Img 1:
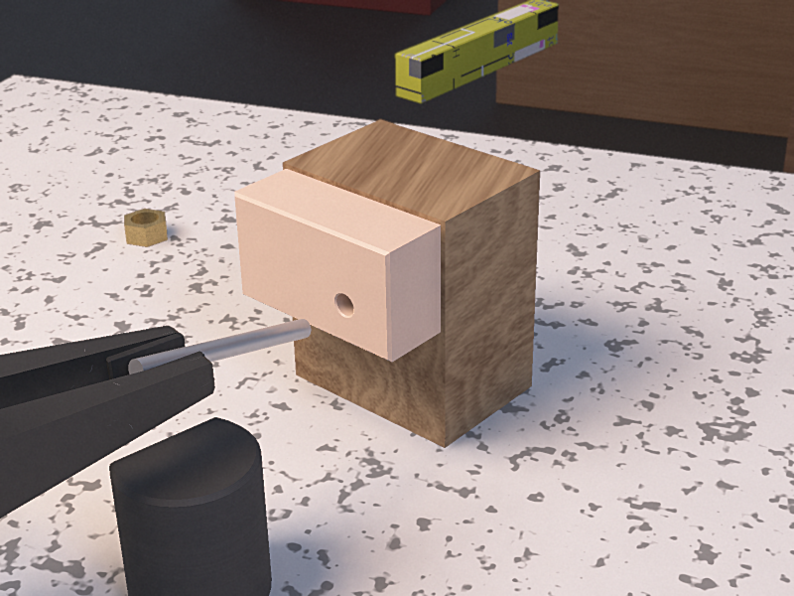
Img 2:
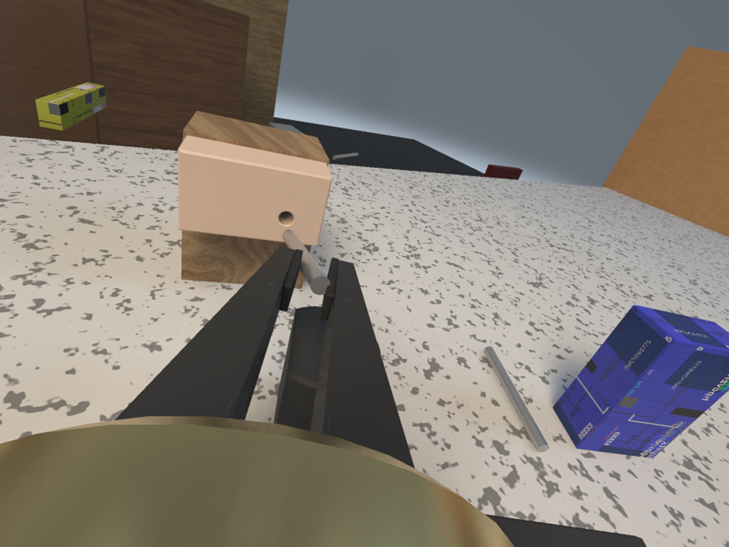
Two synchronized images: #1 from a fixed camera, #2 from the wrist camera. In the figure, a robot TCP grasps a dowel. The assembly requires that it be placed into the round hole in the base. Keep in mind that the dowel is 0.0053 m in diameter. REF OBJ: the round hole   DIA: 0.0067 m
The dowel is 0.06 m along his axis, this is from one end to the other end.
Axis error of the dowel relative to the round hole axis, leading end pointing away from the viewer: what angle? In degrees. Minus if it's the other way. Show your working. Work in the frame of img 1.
If it were straight, the dowel would be seen about 54° from end-on
It's seen about 43° from end-on
Its back end leans 54 - 43 = 11° toward the viewer, so its leading end points away from the viewer
=> 11

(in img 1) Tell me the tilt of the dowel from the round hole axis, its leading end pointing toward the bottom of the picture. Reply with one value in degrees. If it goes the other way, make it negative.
10
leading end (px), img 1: (303, 328)
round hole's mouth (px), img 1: (344, 305)
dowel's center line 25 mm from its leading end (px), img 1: (238, 344)
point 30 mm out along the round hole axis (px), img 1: (266, 348)
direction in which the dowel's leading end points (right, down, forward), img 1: [0.61, -0.15, 0.77]
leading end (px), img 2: (288, 235)
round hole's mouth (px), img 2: (286, 218)
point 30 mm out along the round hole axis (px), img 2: (291, 252)
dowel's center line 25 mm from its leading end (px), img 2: (298, 251)
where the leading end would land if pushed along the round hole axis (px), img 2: (286, 218)
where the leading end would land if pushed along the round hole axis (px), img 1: (344, 305)
